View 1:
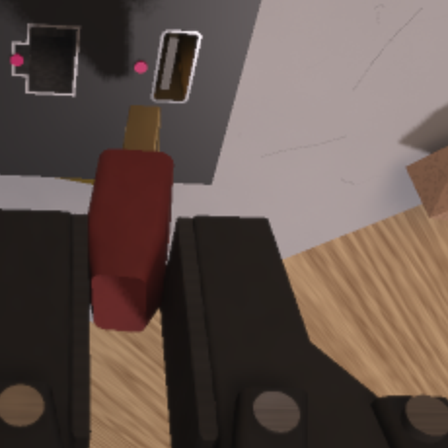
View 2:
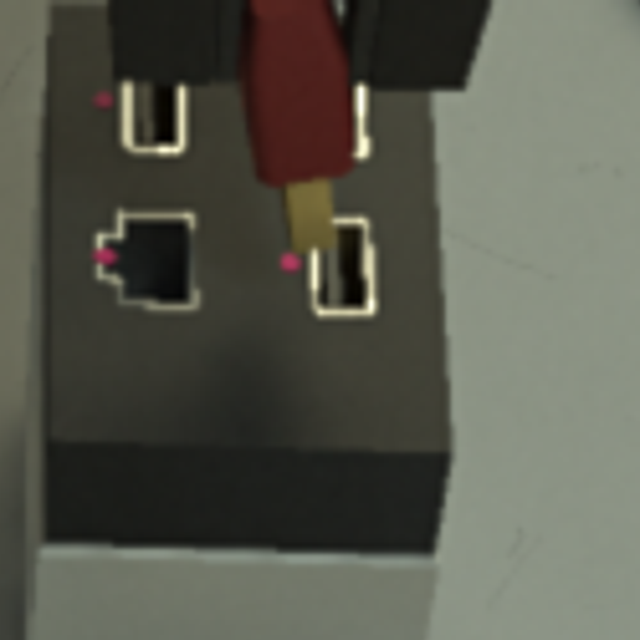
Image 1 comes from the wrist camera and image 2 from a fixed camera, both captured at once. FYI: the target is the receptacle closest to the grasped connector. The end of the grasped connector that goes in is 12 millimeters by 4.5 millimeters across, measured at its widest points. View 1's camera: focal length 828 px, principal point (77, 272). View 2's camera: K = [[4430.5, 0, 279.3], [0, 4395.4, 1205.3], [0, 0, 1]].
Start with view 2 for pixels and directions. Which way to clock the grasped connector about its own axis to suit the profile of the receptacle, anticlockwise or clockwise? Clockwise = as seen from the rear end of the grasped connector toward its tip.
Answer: Clockwise

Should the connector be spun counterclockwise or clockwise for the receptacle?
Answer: Clockwise

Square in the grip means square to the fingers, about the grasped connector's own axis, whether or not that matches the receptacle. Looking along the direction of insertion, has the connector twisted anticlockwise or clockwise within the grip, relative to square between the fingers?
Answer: anticlockwise

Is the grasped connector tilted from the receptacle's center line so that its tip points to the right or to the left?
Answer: Right

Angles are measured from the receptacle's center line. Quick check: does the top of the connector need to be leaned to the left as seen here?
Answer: No.

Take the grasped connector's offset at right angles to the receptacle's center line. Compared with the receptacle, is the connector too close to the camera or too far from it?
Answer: Too close

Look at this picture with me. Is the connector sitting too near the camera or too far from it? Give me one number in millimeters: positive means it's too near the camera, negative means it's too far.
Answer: +4.3 mm
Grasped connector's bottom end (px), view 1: (144, 137)
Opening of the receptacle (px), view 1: (175, 68)
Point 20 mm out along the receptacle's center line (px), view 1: (186, 156)
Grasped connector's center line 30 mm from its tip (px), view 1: (121, 291)
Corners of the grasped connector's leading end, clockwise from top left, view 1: (129, 103), (161, 105), (158, 168), (129, 166)
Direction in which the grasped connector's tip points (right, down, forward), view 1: [0.15, -0.76, 0.64]
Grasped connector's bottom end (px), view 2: (305, 210)
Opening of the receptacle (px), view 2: (341, 266)
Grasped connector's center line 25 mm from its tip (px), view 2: (287, 28)
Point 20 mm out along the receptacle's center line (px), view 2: (360, 129)
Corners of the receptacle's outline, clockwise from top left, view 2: (314, 220), (364, 221), (368, 313), (318, 311)
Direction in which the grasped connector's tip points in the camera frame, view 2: [0.07, 0.51, 0.86]
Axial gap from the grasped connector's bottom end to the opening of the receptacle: 12.1 mm
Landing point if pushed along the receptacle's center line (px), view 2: (295, 291)
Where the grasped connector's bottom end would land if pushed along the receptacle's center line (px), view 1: (140, 85)
